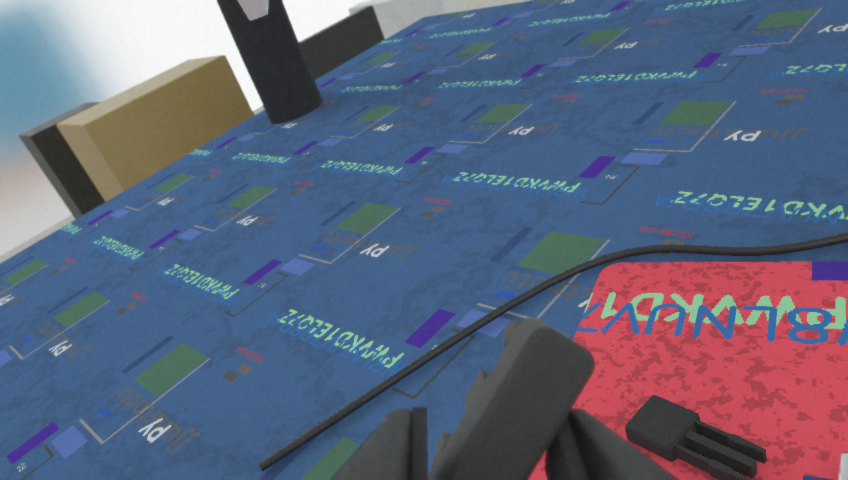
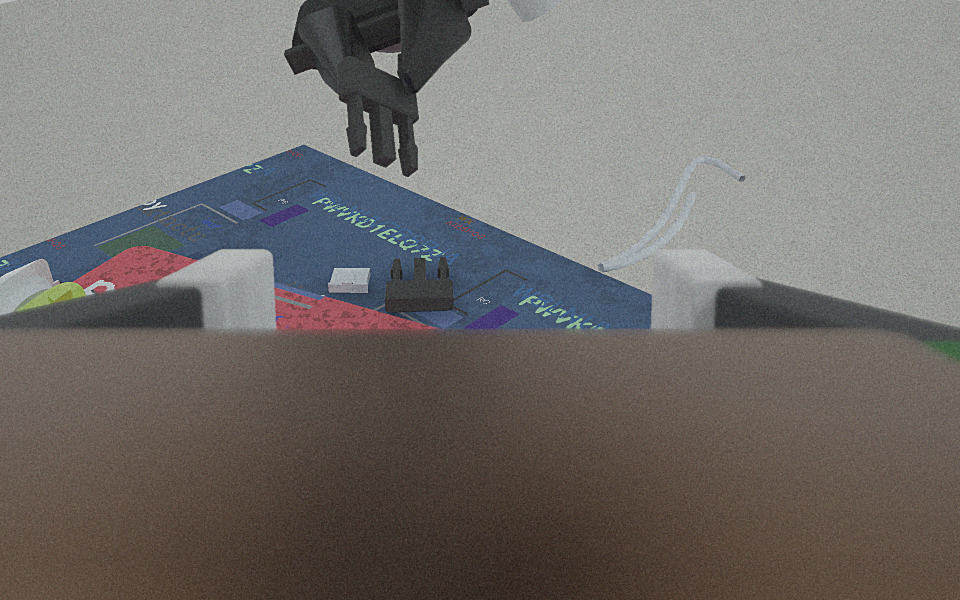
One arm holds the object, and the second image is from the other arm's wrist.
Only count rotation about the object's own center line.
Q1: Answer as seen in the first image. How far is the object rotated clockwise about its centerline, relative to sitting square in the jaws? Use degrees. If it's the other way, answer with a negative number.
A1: 31
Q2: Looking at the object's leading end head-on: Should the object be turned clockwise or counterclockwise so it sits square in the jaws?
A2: Clockwise
